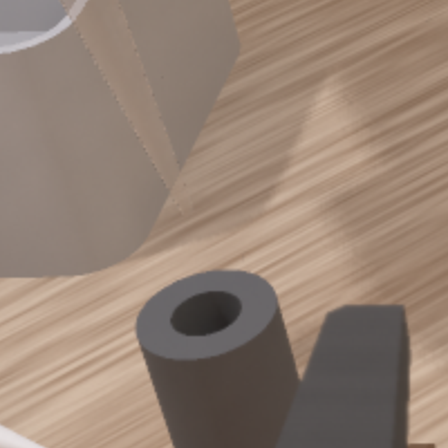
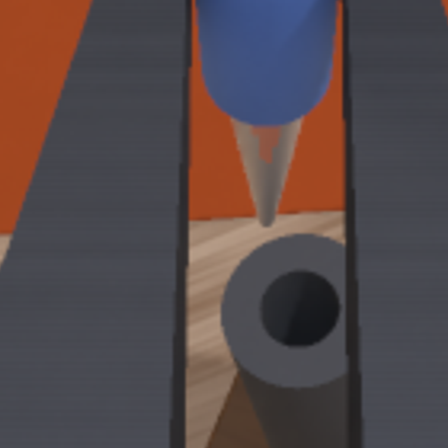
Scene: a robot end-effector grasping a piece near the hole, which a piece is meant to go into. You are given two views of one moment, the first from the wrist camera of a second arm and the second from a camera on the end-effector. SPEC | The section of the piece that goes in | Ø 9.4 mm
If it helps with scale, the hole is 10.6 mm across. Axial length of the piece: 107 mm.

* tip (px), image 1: [188, 211]
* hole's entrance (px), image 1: [206, 313]
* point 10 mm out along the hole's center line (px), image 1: [189, 259]
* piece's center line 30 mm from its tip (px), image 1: [101, 24]
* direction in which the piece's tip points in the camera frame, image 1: [0.29, 0.81, 0.52]
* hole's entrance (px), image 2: [299, 308]
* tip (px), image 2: [266, 220]
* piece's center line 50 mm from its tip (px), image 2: [266, 66]
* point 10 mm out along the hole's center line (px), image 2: [290, 278]
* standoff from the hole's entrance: 20.1 mm
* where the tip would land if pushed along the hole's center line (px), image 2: [286, 284]
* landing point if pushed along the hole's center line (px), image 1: [221, 323]

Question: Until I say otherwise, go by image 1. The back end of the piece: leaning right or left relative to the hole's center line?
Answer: left

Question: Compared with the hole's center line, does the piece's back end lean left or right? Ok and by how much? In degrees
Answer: left, 7°

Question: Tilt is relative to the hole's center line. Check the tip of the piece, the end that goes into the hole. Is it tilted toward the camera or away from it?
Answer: Toward the camera

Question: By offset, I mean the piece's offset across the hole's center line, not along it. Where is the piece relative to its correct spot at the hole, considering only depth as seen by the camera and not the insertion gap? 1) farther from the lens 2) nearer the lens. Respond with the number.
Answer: 2

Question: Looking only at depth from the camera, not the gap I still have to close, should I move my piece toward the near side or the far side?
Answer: Toward the far side.
